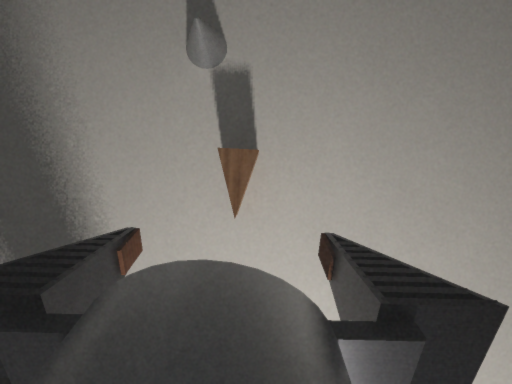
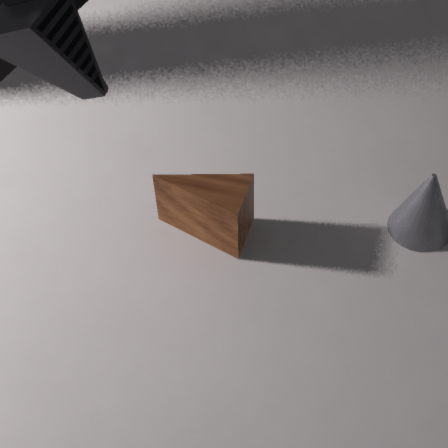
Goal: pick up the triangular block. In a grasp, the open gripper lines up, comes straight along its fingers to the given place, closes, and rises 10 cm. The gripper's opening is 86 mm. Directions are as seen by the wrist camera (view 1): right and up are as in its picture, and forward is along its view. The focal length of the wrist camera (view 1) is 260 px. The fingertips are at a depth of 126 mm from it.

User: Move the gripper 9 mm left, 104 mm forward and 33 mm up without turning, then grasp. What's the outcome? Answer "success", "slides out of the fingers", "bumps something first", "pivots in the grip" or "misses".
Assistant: slides out of the fingers
